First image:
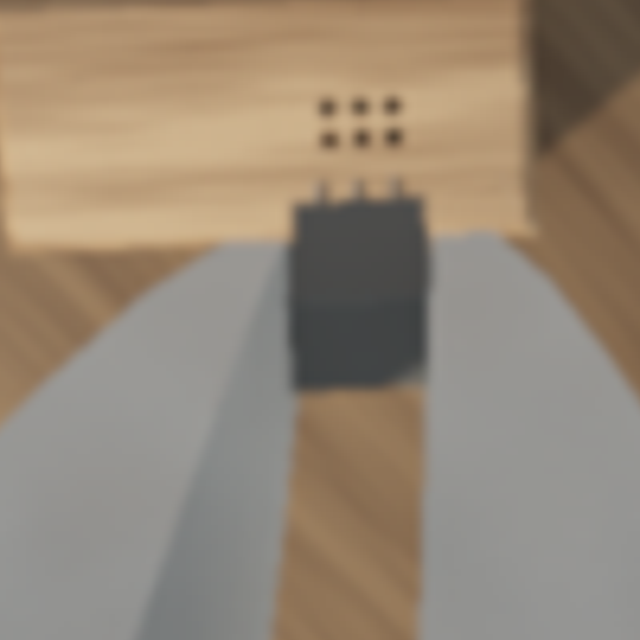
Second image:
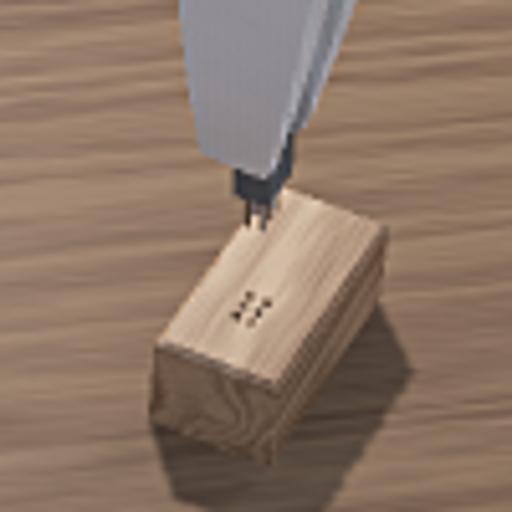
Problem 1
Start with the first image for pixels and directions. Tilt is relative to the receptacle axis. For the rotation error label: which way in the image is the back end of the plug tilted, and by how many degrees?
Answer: Right, 3°
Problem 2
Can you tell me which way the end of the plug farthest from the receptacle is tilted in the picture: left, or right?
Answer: Right
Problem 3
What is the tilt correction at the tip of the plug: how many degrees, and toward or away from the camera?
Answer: 3° away from the camera
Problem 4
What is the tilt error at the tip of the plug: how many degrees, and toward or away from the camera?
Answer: 3° toward the camera
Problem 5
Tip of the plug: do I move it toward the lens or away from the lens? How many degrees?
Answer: Away from the lens, 3°
